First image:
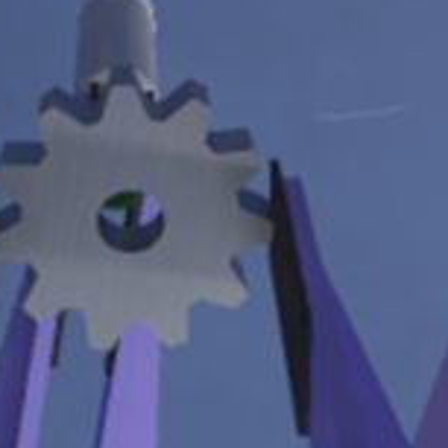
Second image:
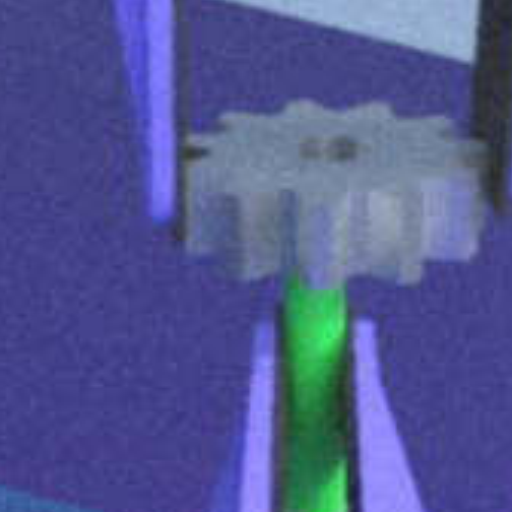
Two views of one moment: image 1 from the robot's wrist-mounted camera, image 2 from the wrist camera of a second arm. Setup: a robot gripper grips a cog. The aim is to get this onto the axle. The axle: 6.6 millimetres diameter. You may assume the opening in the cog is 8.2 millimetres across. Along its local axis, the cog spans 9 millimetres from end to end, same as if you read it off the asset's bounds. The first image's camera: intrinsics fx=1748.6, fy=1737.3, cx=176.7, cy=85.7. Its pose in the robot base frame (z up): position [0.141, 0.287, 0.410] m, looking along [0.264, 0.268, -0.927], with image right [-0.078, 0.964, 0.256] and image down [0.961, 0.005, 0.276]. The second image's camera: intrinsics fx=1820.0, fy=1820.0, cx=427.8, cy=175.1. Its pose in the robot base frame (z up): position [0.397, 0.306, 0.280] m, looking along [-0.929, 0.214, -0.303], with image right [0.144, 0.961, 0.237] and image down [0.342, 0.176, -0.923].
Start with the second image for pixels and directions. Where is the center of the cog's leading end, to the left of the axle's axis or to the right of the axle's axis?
Right
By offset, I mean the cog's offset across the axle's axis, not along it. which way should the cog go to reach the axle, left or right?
left
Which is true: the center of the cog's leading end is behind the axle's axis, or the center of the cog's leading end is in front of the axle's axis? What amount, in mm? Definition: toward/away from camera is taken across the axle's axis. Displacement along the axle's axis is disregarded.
0 mm
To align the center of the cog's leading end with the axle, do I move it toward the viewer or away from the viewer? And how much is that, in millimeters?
0 mm
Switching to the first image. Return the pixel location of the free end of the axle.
(115, 188)
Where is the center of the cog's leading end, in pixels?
(130, 196)
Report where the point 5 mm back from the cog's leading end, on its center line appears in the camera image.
(130, 209)
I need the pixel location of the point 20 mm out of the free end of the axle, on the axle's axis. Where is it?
(115, 246)
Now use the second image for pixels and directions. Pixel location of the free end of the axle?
(314, 239)
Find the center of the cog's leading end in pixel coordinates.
(331, 228)
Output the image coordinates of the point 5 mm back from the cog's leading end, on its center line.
(331, 185)
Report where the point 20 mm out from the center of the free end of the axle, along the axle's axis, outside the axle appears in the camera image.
(313, 65)
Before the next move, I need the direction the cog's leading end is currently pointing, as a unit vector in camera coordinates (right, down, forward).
[-0.02, 0.94, 0.35]
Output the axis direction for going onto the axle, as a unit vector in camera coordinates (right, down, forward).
[-0.02, 0.94, 0.35]
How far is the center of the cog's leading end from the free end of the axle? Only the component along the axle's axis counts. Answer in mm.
1 mm
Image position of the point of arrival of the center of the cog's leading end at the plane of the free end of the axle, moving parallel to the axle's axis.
(331, 240)
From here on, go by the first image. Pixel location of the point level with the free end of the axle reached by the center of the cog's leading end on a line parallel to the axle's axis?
(130, 192)
